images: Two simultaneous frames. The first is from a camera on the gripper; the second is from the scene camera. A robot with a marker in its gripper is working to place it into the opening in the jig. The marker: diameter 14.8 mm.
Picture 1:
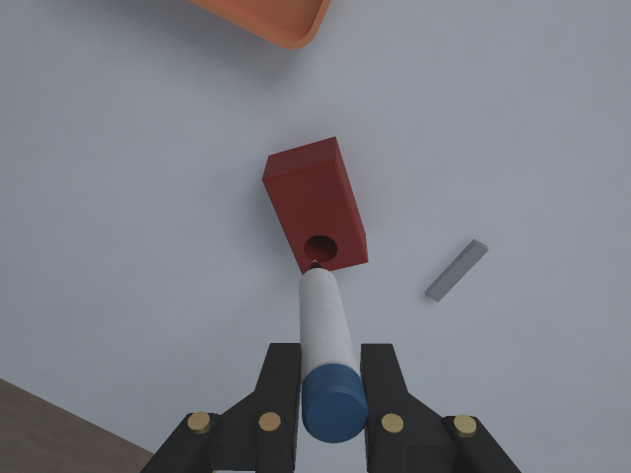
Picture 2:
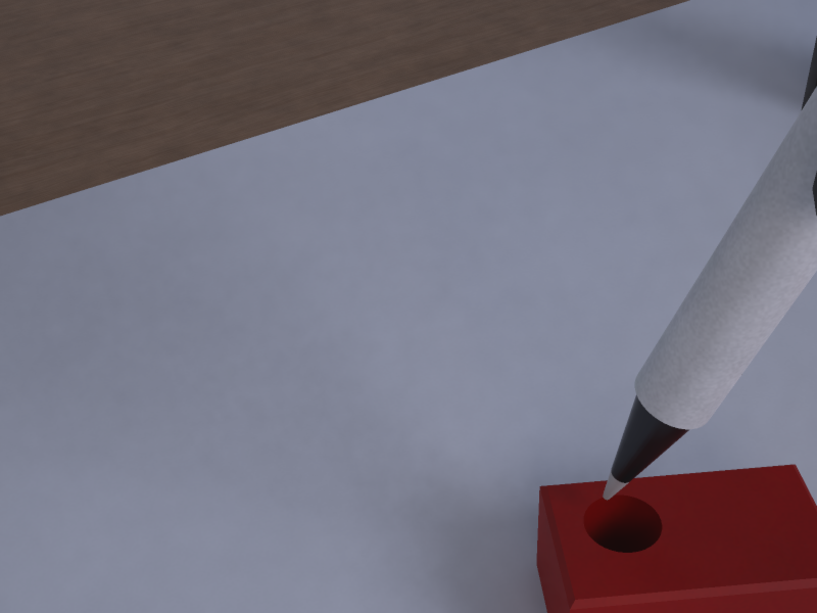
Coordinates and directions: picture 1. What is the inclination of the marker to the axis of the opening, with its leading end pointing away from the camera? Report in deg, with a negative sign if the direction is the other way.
+19

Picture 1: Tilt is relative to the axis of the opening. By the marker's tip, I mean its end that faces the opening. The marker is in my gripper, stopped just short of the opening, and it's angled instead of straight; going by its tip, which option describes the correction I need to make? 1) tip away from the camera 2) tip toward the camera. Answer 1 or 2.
2

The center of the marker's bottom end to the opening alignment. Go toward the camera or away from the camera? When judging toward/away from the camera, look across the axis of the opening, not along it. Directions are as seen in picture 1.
toward

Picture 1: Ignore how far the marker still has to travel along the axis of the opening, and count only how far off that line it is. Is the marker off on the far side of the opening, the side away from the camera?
Yes

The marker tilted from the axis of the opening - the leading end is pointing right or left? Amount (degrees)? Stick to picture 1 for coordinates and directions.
4° left

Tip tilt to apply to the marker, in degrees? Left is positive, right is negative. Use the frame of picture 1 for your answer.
-4°
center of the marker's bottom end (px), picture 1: [314, 261]
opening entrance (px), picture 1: [320, 249]
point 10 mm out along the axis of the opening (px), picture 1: [320, 262]
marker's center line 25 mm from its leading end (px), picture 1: [317, 280]
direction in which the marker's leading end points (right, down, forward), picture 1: [-0.05, -0.27, 0.96]
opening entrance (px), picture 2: [622, 523]
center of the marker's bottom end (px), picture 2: [606, 496]
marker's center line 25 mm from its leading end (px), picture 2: [658, 419]
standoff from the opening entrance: 4 mm
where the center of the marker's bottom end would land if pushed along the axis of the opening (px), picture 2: [604, 511]
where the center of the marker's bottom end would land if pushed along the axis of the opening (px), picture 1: [314, 255]
